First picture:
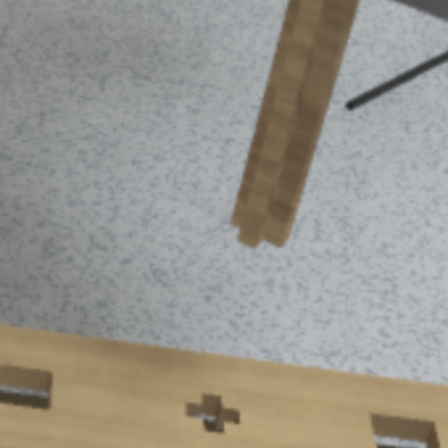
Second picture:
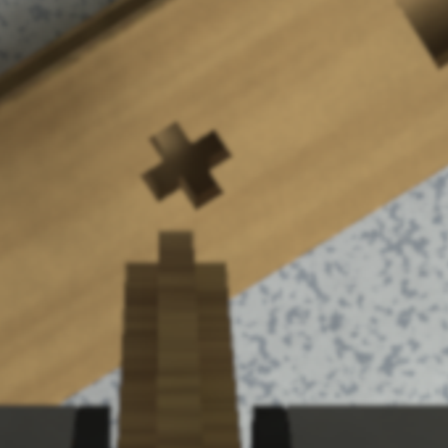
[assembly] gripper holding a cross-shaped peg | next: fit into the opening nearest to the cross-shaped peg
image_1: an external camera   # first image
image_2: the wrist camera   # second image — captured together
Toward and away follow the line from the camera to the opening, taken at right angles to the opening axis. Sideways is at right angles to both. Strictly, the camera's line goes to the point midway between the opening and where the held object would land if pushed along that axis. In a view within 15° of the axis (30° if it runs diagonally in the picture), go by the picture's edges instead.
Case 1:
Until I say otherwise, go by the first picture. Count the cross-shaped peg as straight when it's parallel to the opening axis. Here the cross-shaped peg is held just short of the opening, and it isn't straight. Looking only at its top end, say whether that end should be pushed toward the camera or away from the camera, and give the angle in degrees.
Away from the camera, 2°

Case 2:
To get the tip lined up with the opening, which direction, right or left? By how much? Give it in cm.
0.09 cm right

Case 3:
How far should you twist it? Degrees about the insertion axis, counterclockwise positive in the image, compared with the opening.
+33

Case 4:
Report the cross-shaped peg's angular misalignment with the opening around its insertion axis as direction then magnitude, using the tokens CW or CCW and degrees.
CW 33

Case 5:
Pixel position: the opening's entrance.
(212, 413)

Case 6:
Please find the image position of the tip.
(259, 231)

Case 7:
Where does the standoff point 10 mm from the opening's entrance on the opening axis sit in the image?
(224, 371)

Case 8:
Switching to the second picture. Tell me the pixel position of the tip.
(176, 278)

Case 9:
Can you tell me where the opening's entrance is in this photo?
(186, 165)

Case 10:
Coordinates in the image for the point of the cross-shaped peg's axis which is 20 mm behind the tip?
(177, 362)

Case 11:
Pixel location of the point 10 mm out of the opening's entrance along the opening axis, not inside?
(186, 189)

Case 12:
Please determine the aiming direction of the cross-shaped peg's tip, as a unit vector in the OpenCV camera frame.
[-0.01, -0.31, 0.95]

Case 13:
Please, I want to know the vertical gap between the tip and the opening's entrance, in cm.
4.02

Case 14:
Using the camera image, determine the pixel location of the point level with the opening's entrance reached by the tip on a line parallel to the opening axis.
(176, 166)

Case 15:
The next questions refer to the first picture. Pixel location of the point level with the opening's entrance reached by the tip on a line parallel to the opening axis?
(207, 410)

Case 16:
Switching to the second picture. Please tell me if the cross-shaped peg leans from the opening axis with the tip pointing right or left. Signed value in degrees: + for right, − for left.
0
